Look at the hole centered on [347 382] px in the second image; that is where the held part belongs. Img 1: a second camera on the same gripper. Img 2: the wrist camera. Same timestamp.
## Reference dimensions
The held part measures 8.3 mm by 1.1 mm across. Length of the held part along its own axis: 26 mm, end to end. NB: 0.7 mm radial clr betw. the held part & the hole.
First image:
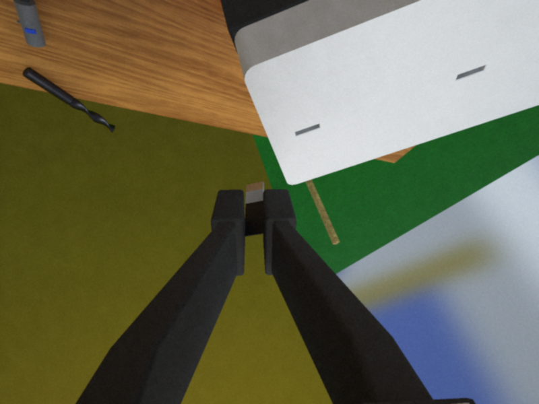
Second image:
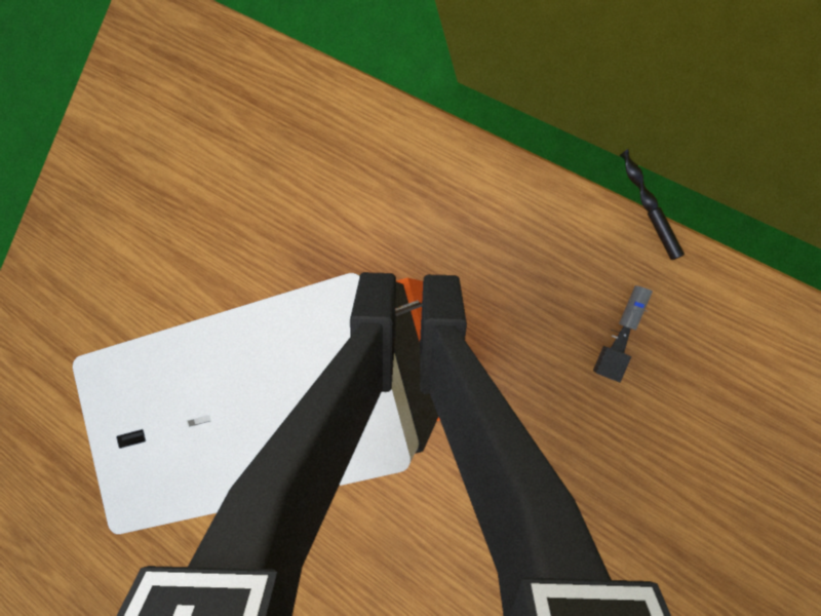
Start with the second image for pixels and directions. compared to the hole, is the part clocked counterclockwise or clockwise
counterclockwise
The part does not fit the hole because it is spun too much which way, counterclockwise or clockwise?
counterclockwise
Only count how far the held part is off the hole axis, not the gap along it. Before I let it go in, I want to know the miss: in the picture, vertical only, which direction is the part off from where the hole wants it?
Up
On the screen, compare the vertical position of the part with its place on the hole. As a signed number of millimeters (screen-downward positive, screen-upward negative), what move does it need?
+27.1 mm
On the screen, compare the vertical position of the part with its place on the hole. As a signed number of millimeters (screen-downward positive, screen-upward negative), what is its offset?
-27.1 mm
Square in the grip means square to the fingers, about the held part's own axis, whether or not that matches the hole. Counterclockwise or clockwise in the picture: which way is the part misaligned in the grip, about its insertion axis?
counterclockwise
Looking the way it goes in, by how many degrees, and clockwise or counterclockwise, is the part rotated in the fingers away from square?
It's rotated 22.2° counterclockwise away from square.
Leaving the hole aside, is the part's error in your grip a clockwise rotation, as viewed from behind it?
No
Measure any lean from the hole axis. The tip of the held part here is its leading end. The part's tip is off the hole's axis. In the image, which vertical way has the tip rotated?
Up
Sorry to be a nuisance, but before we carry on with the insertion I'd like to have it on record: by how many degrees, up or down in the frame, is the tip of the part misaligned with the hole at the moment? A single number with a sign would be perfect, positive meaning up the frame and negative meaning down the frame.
+3.4°
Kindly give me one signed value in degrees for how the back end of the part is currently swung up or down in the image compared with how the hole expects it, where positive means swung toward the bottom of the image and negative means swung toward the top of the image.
+3.4°
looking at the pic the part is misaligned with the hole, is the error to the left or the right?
to the right
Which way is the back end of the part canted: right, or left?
It's canted right.
